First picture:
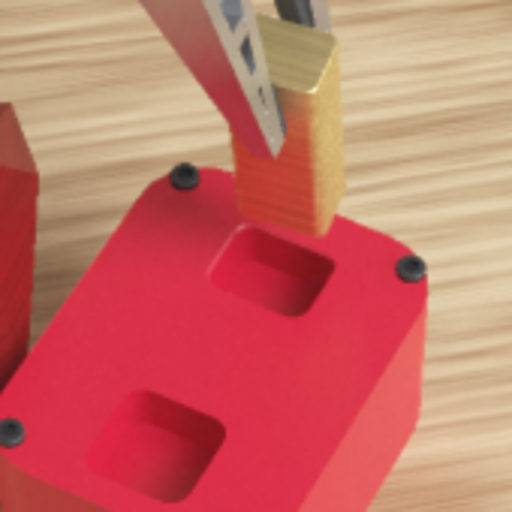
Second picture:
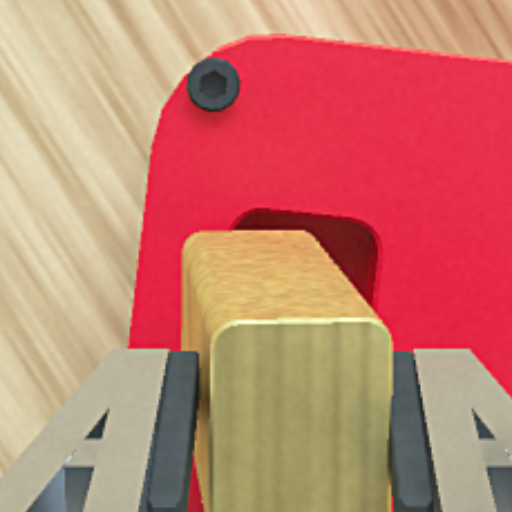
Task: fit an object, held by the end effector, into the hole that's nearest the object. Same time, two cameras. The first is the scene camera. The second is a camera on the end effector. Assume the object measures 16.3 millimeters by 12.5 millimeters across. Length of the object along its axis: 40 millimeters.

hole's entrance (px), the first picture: [271, 270]
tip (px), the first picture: [291, 199]
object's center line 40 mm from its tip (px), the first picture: [280, 53]
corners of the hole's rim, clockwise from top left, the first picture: [243, 220], [338, 259], [299, 320], [203, 280]
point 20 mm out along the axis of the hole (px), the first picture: [271, 195]
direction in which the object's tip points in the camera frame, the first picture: [0.02, 0.45, 0.89]
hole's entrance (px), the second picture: [297, 310]
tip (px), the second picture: [249, 318]
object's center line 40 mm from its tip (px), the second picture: [301, 437]
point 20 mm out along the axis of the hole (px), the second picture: [303, 350]
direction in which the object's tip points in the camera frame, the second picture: [-0.14, -0.02, 0.99]
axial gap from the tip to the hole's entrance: 14.6 mm
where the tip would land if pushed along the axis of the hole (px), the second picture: [249, 292]
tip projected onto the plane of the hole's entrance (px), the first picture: [291, 253]

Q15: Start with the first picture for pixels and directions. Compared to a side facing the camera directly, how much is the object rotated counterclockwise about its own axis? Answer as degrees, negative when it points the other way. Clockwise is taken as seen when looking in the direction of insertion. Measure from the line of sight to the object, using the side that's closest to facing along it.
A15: -24

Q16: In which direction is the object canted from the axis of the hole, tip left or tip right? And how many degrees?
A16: right, 3°

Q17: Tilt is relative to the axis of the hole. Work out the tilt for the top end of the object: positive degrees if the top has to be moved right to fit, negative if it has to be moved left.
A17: +3°

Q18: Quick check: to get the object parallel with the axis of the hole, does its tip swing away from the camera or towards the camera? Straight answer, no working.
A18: towards

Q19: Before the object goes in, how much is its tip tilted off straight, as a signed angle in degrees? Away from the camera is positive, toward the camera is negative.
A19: +4°

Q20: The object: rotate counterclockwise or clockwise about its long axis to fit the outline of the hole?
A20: clockwise

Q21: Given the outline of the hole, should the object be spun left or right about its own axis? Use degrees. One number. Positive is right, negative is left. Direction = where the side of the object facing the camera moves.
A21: -6

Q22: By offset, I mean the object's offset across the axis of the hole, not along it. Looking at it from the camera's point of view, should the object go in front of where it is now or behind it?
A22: front

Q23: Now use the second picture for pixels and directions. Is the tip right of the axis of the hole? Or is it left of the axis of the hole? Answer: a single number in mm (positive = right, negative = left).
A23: -4.8

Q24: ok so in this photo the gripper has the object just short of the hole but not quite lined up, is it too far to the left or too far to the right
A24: too far to the left
